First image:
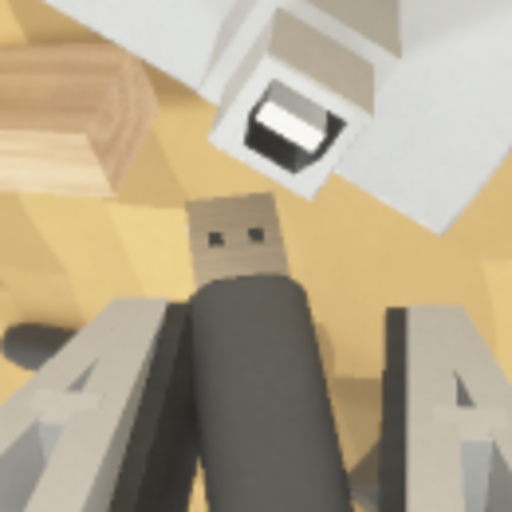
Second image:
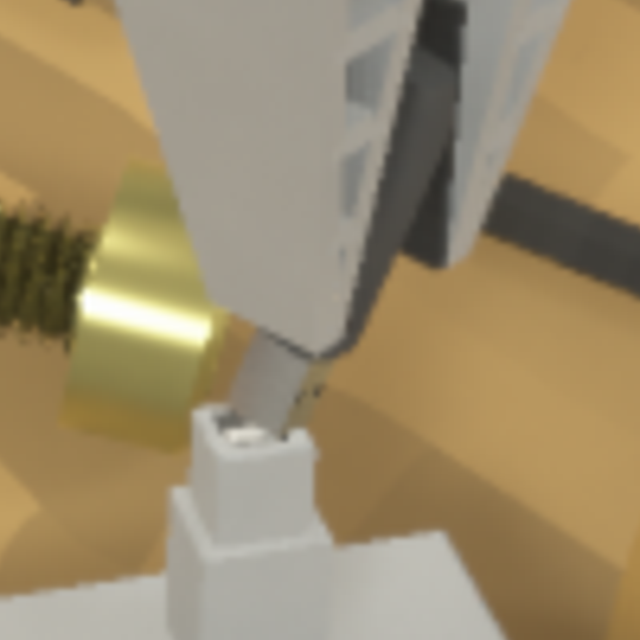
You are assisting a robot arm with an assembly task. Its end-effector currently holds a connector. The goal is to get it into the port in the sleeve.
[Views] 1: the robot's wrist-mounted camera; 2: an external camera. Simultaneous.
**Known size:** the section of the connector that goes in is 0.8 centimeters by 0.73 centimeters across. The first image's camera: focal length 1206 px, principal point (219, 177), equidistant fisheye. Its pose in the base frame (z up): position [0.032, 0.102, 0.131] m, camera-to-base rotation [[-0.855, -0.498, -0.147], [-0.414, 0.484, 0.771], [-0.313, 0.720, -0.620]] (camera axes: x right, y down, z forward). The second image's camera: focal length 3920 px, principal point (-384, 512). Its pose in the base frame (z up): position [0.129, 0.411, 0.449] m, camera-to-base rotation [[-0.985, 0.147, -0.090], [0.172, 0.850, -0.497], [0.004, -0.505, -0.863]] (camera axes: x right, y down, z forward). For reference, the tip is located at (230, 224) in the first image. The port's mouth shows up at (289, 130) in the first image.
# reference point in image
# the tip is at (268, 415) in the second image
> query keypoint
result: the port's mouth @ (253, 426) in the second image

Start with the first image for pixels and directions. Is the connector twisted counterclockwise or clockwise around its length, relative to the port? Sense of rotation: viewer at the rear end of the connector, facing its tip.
counterclockwise
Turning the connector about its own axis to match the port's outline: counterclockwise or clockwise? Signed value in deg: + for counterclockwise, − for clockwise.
-34
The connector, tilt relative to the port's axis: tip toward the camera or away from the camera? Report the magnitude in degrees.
toward, 10°
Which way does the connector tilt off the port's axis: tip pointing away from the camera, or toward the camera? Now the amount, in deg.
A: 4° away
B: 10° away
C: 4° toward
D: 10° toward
D
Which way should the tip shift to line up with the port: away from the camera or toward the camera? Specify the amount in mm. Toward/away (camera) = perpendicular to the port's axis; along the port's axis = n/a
toward, 7 mm
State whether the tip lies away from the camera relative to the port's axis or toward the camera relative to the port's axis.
away
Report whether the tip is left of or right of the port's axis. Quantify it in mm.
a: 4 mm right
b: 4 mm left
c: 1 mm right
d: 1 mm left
b
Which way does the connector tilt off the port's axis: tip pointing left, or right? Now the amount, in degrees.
left, 15°
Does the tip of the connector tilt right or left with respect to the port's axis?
left
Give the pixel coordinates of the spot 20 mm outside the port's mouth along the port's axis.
(272, 238)
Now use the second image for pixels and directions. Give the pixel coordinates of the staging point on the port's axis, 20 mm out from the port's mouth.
(258, 284)
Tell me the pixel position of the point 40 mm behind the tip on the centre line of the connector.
(392, 128)
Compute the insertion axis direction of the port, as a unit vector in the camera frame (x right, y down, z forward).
[0.07, 0.80, 0.59]
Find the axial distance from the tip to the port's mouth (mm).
7 mm
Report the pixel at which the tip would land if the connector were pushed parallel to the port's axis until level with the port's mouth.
(266, 465)
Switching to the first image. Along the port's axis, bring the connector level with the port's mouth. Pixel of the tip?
(238, 187)
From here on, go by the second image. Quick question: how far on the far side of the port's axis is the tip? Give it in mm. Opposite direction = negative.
-8
